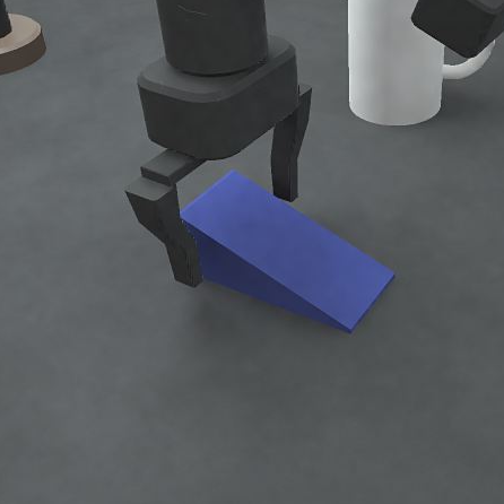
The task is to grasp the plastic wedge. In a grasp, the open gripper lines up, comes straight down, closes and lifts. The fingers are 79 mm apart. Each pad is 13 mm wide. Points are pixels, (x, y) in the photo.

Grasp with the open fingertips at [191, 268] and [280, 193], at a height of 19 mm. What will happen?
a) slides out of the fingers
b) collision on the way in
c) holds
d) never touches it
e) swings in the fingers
c
